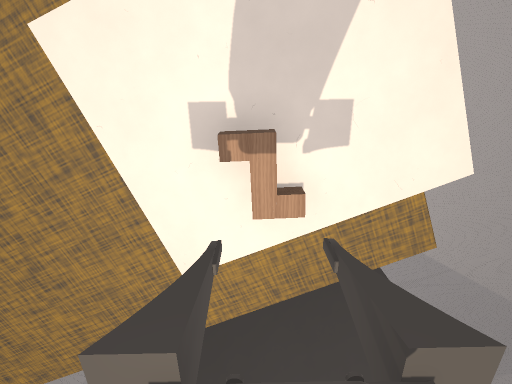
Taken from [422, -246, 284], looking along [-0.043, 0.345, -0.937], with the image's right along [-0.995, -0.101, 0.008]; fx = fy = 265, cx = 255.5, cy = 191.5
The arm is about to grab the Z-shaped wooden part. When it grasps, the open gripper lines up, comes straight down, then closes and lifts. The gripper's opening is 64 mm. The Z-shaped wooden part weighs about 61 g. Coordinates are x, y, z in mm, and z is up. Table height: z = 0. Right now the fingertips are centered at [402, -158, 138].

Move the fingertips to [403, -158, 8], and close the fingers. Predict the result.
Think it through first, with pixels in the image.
Open fingertips: [233, 181] and [292, 180]
Their height above the table: 8 mm
Way in: clear.
The fingers overlap it by 16 mm from their tips.
Width at the pads: 26 mm
Once gripped, the pads press on it head-on.
Weight: about 61 g
Center of mass: [263, 175], 8 mm horizontally from the middle of where it's gripped
The pads can hold that.
Answer: It's held firmly, and lifts cleanly.

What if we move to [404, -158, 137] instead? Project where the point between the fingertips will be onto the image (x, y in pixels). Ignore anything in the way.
[269, 242]

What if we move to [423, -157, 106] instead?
[241, 220]

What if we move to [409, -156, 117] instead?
[259, 230]

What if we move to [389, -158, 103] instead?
[285, 220]
